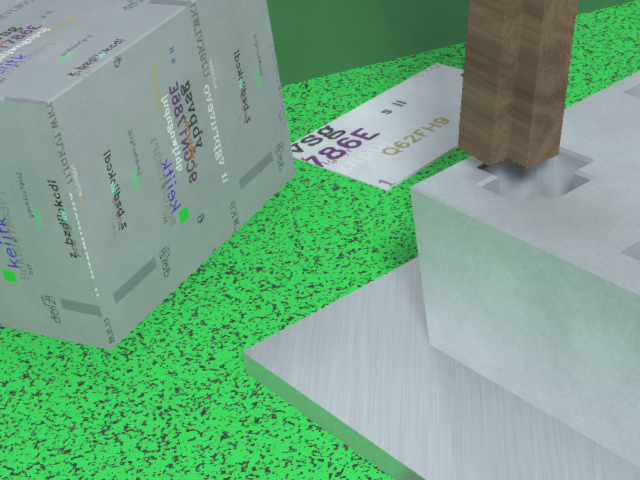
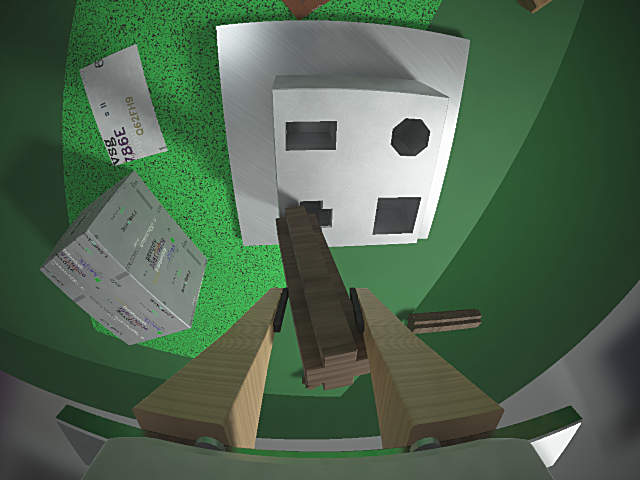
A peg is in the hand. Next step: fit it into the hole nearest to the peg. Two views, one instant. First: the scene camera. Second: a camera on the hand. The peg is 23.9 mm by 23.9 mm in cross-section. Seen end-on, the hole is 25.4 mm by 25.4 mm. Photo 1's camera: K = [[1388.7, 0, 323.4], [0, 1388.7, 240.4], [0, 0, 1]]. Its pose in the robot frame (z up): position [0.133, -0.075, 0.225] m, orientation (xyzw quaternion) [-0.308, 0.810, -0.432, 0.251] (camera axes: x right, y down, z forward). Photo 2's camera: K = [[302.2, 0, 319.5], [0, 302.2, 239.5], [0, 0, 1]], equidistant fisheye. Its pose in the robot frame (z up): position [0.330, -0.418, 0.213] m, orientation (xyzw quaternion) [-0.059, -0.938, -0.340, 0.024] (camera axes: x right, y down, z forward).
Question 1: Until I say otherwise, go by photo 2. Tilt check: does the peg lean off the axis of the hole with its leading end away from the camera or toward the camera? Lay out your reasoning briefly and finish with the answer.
If it were straight, the peg would be seen about 36° from end-on
It's seen about 31° from end-on
Its rear end leans 36 - 31 = 5° toward the camera, so its leading end points away from the camera
Answer: Away

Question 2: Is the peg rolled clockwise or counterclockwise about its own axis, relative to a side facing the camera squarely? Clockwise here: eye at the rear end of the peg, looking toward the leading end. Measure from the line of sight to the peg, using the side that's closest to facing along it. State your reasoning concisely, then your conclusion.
Across its leading end, its midline runs from (277, 226) to (314, 221)
Square to the camera, that would run from (277, 228) to (313, 218)
So it's rolled about 10° clockwise
Answer: Clockwise

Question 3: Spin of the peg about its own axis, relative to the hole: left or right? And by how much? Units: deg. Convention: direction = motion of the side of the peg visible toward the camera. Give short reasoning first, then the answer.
Across its leading end, its midline runs from (277, 226) to (314, 221)
Matched to the hole, that would run from (276, 225) to (314, 221)
So it's rolled about 1° left
Answer: Left, 1°
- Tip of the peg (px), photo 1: (507, 144)
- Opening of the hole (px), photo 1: (535, 172)
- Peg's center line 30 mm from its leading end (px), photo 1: (519, 34)
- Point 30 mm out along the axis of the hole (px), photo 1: (527, 61)
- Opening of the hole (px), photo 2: (310, 218)
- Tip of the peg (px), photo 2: (295, 223)
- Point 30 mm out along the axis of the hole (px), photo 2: (314, 250)
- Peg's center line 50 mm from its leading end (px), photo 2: (310, 275)
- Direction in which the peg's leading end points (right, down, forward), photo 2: [-0.21, -0.54, 0.82]
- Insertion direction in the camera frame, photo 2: [-0.09, -0.64, 0.77]
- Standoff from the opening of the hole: 4.7 mm
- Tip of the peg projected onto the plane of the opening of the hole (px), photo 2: (295, 219)
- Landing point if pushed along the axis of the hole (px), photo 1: (509, 160)

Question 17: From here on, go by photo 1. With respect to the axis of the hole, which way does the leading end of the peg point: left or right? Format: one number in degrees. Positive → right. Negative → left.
-9

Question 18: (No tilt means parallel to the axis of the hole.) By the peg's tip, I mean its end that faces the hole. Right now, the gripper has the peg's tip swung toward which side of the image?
Left
